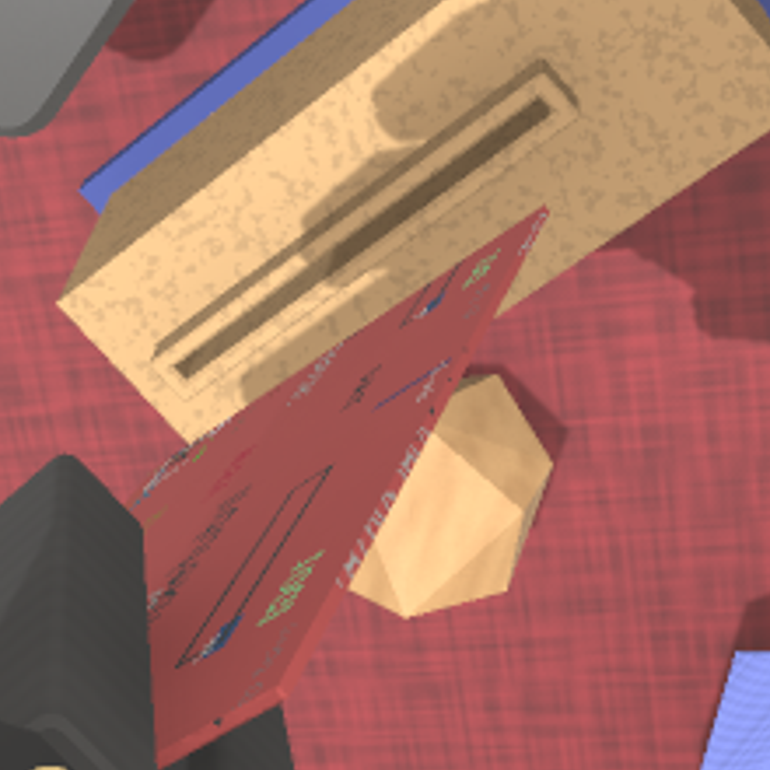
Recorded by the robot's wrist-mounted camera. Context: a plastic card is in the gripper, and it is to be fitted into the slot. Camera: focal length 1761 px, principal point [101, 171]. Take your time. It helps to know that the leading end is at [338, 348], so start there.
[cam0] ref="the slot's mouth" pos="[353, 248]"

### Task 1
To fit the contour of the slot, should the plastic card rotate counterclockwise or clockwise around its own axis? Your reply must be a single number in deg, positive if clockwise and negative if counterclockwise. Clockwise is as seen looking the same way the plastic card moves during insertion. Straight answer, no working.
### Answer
0
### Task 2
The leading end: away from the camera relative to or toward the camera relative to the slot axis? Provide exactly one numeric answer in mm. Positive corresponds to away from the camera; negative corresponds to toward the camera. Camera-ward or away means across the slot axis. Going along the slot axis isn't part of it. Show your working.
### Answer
Leading end at [338, 348], slot at [353, 248]
Gap along the axis ≈ 25.9 mm
Pushed straight in, it lands at [353, 248]
Its miss has a component of 0.1 px toward the camera
Scale that way ≈ 7.81 px/mm
Offset = 0.1 / 7.81 = 0.0 mm
Answer: 0.0
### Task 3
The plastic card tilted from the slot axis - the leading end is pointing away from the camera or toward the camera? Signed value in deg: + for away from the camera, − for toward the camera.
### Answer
+3
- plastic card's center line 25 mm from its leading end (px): [264, 451]
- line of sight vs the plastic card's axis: 27°
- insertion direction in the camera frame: [0.19, -0.36, 0.91]
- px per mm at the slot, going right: 8.6
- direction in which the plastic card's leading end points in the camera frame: [0.39, -0.28, 0.88]
